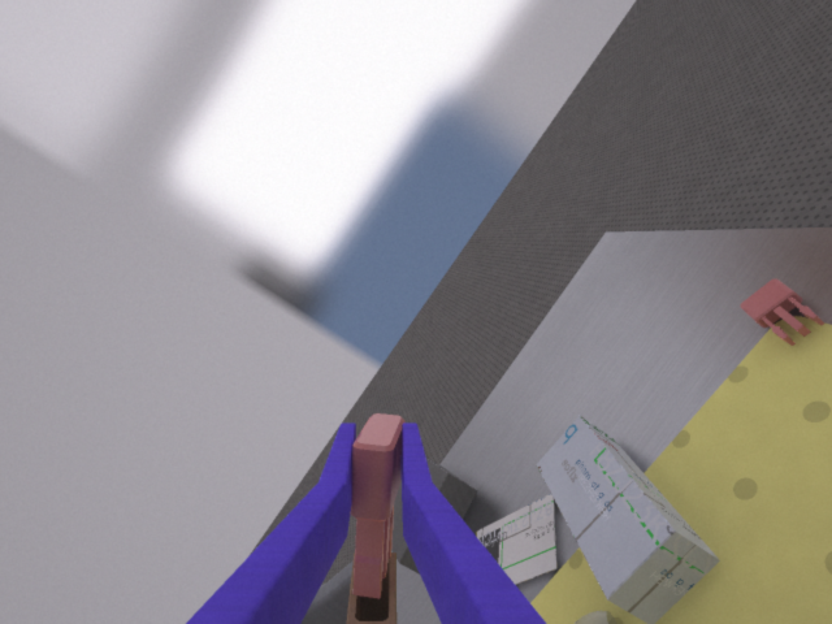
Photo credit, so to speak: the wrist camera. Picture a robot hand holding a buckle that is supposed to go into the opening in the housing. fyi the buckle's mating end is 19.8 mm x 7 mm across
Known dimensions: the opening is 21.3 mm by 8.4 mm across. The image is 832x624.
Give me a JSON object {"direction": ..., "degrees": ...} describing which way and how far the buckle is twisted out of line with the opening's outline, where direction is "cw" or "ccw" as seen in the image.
{"direction": "cw", "degrees": 9.5}
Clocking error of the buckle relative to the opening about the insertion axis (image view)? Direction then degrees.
CW 9.5 deg
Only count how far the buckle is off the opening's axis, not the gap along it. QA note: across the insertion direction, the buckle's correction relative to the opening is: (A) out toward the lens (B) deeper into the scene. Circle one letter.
A
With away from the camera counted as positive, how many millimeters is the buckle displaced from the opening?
2 mm
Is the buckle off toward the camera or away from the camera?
away from the camera
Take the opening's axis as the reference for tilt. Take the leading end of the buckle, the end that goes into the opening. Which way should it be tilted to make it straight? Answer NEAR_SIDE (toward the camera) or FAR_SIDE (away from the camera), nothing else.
FAR_SIDE
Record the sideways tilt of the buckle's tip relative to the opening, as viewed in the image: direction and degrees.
Left, 2.5°
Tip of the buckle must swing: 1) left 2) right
2
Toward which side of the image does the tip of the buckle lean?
Left
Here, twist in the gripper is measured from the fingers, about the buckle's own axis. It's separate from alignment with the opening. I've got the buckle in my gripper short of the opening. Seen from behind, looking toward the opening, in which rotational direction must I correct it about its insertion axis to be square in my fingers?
Counter-clockwise
